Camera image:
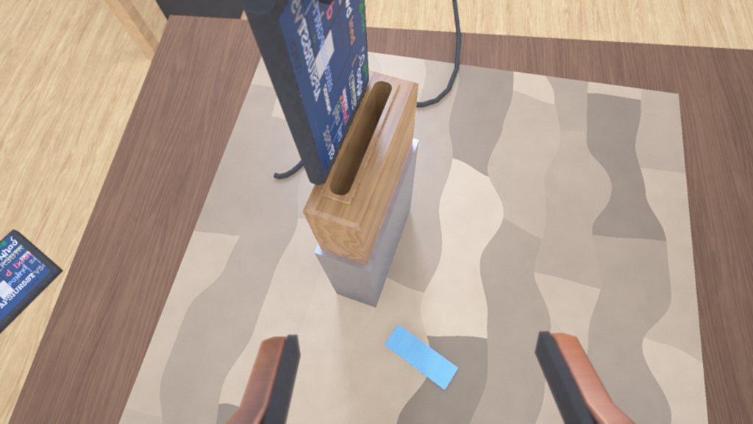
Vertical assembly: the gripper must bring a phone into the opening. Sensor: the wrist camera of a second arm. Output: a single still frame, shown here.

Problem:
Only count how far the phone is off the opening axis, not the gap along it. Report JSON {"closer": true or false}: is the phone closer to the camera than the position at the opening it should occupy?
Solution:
{"closer": false}
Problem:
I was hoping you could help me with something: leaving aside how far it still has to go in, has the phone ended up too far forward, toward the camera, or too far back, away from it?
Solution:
back
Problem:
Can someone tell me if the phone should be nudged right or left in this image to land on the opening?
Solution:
It should be nudged right.
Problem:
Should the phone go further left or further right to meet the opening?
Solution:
right
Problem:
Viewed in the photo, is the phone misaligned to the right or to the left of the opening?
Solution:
Left
